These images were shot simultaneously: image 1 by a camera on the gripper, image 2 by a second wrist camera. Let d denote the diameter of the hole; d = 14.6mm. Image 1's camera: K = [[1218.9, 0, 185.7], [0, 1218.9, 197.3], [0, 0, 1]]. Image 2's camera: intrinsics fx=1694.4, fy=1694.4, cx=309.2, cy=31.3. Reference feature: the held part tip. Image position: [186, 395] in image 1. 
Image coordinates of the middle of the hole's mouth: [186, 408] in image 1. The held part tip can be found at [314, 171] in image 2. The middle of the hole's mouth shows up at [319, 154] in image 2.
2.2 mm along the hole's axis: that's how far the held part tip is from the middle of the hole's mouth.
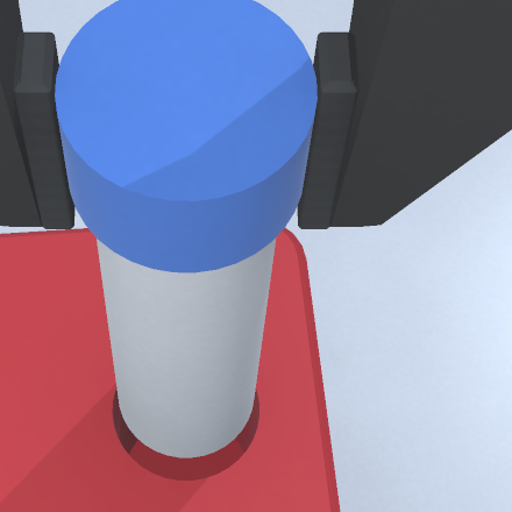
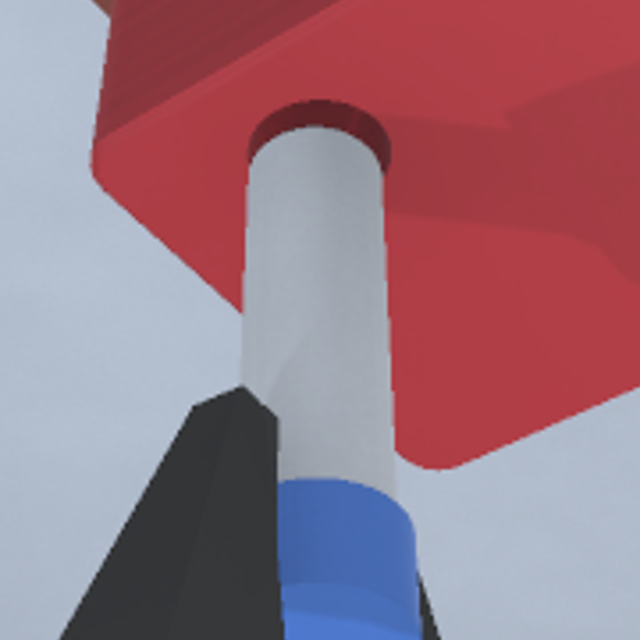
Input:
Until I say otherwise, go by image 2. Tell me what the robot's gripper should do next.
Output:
It's lined up and straight, so push it straight in.

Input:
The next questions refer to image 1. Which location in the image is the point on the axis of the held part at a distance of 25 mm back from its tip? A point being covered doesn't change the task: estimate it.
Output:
[186, 283]

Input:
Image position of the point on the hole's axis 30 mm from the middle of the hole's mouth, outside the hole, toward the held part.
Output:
[184, 274]

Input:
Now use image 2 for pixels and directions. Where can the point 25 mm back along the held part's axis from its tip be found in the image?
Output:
[315, 365]

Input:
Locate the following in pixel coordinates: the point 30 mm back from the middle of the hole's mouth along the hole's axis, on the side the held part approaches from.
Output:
[322, 389]

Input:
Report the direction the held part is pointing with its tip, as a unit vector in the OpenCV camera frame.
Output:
[0.00, -0.62, 0.79]

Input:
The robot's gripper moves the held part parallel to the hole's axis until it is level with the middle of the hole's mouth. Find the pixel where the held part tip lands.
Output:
[314, 156]

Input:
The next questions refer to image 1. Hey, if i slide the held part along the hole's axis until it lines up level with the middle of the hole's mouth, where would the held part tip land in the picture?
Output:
[186, 402]

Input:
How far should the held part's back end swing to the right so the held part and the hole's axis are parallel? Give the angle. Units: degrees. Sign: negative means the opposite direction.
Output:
0

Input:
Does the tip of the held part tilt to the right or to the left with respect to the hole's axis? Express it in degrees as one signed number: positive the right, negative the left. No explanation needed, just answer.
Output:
0
